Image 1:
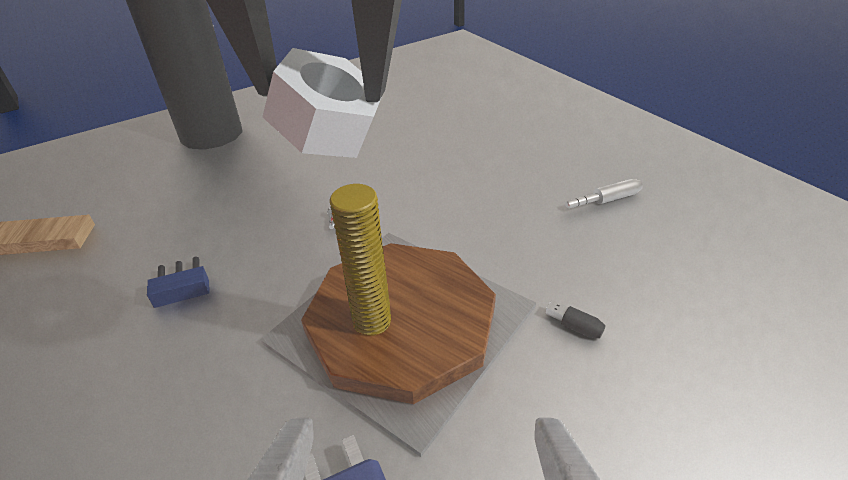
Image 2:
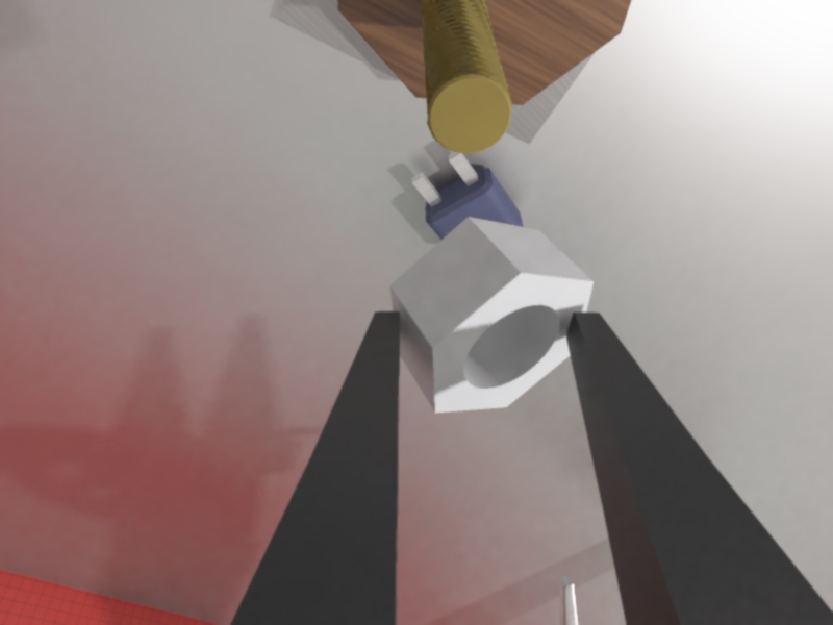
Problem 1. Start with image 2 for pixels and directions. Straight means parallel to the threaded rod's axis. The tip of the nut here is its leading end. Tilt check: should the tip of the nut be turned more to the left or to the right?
right
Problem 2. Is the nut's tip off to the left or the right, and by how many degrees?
The left, 25.4°
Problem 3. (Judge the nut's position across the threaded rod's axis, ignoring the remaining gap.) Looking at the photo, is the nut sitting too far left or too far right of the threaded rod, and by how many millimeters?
Too far left, 6 mm
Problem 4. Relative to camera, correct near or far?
Near
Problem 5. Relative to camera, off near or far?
Far
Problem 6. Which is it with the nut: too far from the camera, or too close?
Too far from the camera, 18 mm.
